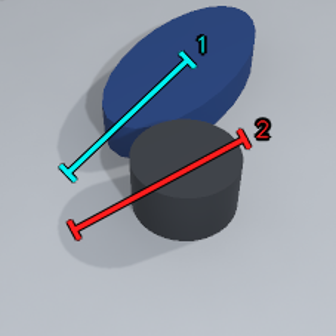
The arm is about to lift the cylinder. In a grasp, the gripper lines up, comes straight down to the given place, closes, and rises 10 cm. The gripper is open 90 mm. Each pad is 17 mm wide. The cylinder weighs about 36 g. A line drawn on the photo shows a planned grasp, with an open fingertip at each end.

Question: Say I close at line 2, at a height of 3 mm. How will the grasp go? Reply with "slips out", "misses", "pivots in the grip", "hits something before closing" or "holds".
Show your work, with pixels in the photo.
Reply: Open fingertips: (74, 230) and (244, 138)
Way in: clear.
The fingers overlap it by 22 mm from their tips.
Width at the pads: 43 mm
Once gripped, the pads press on it about 5° from head-on.
Weight: about 36 g
Center of mass: (185, 178), 11 mm horizontally from the middle of where it's gripped
The pads can hold that.
Answer: holds
